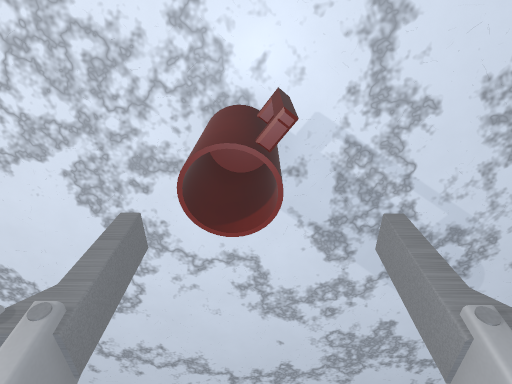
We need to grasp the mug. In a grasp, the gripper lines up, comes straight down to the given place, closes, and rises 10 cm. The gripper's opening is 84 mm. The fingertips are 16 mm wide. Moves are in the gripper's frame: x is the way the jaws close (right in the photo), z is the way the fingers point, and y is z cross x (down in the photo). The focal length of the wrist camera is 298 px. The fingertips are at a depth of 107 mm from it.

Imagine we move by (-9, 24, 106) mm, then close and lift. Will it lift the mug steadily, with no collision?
No.

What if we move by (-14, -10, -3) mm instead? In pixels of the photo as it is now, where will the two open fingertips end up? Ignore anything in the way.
(95, 211) and (346, 212)

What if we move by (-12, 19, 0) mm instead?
(122, 269) and (338, 271)

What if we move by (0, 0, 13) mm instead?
(156, 211) and (367, 212)

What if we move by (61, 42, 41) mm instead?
(295, 250) and (451, 251)

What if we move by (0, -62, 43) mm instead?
(153, 36) and (370, 35)

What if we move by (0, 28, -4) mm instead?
(154, 295) and (368, 297)

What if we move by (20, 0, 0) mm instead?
(198, 231) and (434, 232)

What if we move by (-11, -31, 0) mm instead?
(90, 148) and (360, 148)
